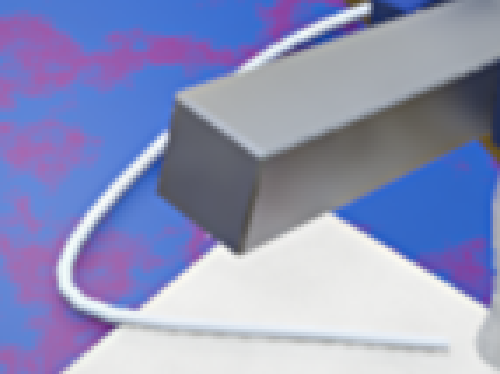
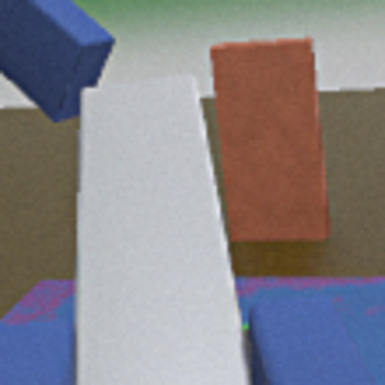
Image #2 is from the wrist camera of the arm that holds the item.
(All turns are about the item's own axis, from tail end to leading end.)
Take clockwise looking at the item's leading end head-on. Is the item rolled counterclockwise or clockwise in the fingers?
Clockwise
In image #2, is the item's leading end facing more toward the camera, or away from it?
Away
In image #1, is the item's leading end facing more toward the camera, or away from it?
Toward
